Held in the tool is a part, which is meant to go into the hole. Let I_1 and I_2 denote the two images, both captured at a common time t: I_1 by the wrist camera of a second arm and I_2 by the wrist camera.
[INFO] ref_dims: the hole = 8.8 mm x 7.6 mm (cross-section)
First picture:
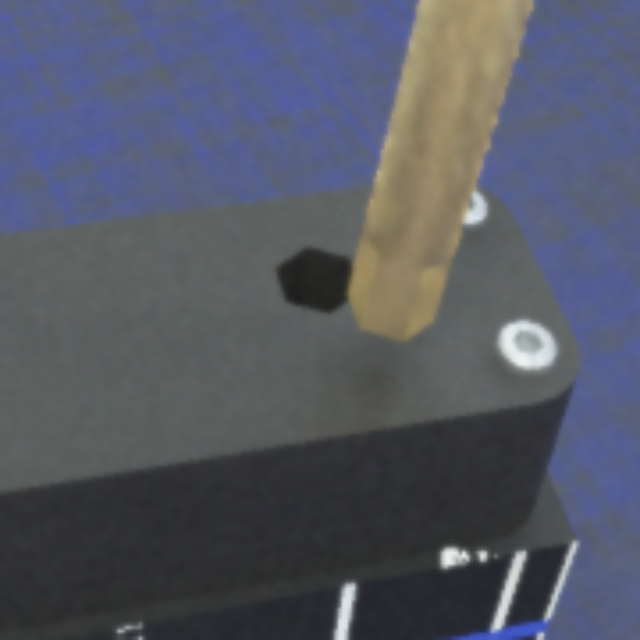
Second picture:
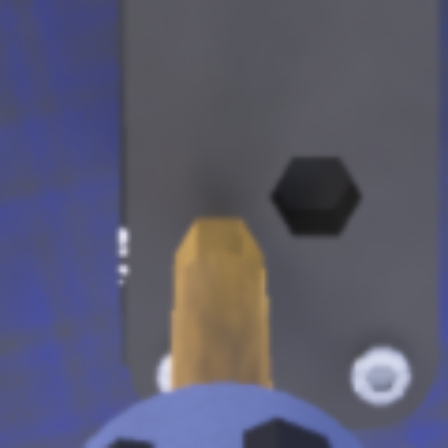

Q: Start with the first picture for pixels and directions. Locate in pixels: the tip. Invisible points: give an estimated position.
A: [389, 311]
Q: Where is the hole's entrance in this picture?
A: [318, 279]
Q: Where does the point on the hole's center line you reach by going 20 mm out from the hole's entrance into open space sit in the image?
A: [335, 127]
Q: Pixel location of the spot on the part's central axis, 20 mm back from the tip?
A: [434, 147]
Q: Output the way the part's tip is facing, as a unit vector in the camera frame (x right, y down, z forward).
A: [-0.12, 0.78, 0.62]
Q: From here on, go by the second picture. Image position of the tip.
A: [219, 253]
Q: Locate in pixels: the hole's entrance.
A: [316, 196]
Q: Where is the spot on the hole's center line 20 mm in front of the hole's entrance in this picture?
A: [326, 259]
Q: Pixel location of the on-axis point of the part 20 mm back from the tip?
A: [220, 343]
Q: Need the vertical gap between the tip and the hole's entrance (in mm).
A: 5 mm
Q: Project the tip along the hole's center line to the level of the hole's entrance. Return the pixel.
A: [219, 237]
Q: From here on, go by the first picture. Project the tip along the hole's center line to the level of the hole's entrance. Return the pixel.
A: [382, 347]
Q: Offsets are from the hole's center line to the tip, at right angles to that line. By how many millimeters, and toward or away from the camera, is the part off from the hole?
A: 7 mm toward the camera.
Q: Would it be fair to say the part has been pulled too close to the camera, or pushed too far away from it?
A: pulled
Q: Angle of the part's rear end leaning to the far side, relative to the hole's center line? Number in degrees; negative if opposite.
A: 2
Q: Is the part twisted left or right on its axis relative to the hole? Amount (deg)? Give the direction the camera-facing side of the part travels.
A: 0°
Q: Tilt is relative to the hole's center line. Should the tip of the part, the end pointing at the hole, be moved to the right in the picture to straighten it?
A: Yes
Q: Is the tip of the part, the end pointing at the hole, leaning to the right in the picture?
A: No
